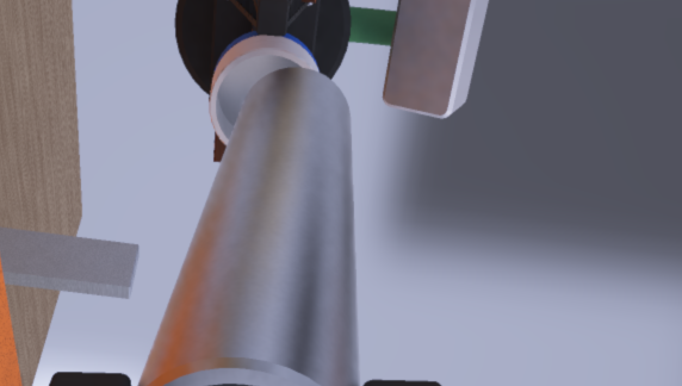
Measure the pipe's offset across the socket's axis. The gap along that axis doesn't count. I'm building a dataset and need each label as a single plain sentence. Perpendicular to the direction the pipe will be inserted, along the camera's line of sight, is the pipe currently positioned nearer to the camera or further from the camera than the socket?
It is positioned nearer to the camera.
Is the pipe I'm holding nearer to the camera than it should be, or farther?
It's nearer than it should be.
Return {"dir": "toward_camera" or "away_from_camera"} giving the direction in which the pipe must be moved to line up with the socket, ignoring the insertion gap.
{"dir": "away_from_camera"}
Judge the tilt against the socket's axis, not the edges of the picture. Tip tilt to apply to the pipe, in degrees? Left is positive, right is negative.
+6°
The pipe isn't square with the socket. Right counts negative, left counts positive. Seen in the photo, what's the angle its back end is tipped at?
6°
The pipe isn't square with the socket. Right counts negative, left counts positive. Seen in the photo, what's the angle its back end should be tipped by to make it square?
-6°
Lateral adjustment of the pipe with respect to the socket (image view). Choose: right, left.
Left
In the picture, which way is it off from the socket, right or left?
right
